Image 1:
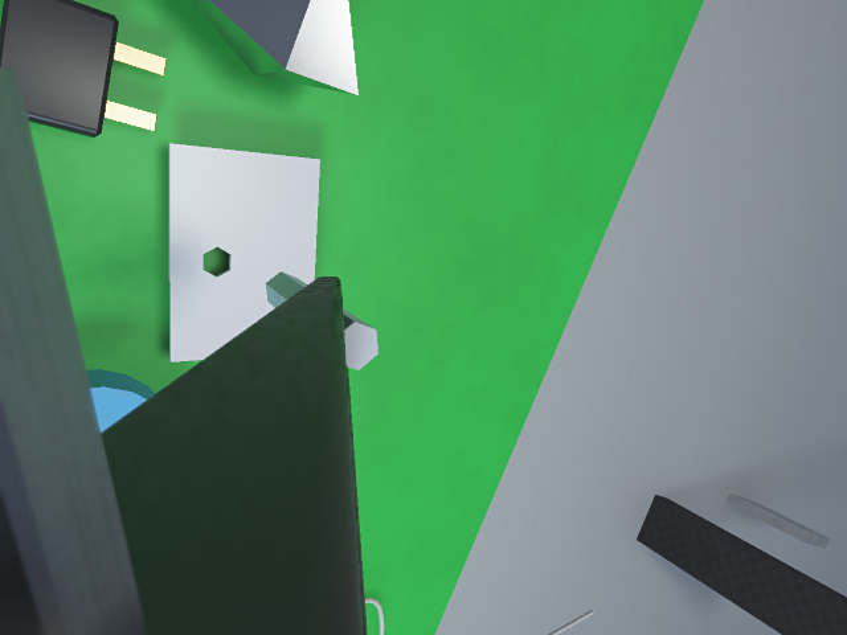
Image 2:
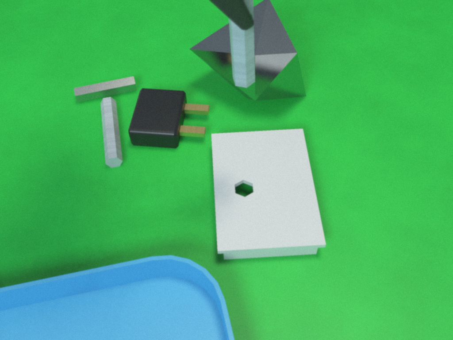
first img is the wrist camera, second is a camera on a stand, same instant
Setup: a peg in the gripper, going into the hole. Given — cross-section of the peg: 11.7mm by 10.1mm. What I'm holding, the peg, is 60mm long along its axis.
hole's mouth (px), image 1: (217, 262)
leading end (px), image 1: (282, 289)
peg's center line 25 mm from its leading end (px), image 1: (308, 309)
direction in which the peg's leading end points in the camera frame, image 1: [-0.48, -0.25, 0.84]
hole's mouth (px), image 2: (244, 188)
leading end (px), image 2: (243, 79)
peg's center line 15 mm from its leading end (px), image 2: (242, 57)
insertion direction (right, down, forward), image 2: [0.02, 0.60, 0.80]
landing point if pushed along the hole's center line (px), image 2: (242, 182)
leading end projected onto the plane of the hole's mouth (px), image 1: (215, 251)
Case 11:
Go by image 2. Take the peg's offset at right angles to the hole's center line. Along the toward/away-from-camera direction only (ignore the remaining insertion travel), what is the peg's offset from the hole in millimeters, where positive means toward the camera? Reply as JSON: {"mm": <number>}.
{"mm": -4.4}
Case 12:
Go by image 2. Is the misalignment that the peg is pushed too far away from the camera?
Yes
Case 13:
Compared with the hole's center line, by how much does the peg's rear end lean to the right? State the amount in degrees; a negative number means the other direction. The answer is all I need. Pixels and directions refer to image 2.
-2
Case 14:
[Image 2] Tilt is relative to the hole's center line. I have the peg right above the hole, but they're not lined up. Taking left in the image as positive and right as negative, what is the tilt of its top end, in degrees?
2°
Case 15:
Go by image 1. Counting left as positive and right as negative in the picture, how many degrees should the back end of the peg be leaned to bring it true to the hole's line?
-3°
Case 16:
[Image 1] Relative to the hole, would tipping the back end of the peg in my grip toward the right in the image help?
Yes
